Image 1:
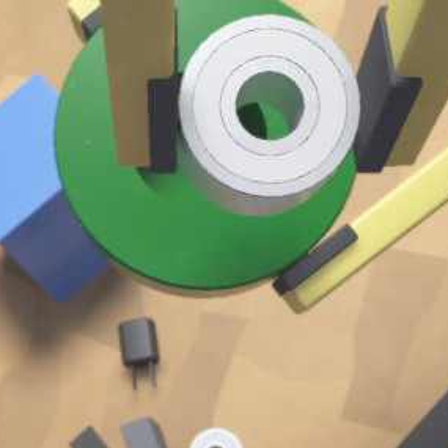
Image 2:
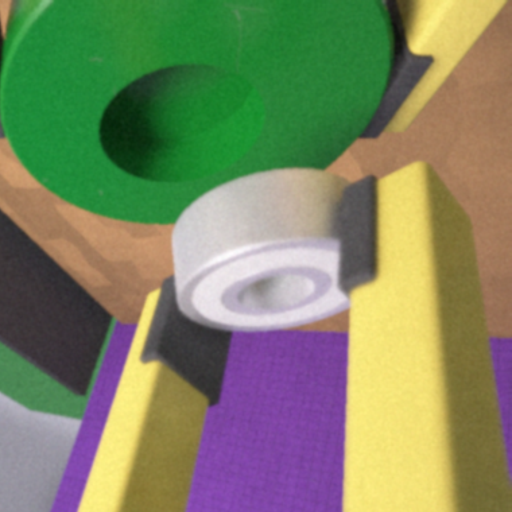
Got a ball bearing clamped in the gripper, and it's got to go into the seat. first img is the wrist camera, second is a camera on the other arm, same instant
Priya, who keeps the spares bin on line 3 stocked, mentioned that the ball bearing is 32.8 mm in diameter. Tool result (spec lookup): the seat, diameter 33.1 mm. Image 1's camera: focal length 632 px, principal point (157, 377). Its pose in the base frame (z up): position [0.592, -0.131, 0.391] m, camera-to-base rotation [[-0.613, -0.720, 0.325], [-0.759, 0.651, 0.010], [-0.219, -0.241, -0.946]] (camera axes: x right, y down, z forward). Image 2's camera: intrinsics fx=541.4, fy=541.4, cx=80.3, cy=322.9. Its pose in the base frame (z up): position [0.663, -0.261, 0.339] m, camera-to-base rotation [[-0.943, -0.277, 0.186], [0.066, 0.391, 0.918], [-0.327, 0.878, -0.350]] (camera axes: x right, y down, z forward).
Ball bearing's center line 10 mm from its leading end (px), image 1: (266, 112)
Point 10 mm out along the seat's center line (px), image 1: (200, 121)
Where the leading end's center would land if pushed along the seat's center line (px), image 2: (249, 121)
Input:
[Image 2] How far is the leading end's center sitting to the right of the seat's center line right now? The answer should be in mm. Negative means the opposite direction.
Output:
+13.7
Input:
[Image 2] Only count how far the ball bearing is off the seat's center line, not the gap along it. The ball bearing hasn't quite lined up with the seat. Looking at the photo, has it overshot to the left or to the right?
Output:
It has overshot to the right.
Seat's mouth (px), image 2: (179, 131)
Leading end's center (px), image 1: (257, 133)
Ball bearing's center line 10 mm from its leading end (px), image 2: (272, 279)
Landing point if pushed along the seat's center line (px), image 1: (242, 175)
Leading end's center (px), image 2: (264, 230)
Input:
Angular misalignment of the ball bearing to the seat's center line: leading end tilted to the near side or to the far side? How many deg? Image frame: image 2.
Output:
Far side, 1°
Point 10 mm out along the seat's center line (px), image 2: (182, 171)
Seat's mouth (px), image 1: (198, 138)
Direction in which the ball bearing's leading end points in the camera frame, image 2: [0.00, -0.91, 0.42]
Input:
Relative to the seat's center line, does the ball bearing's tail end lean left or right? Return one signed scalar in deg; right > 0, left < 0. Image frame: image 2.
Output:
+2
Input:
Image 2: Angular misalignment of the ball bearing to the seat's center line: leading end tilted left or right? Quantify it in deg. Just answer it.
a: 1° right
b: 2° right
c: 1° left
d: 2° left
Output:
d
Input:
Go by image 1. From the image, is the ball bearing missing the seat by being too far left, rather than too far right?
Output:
No
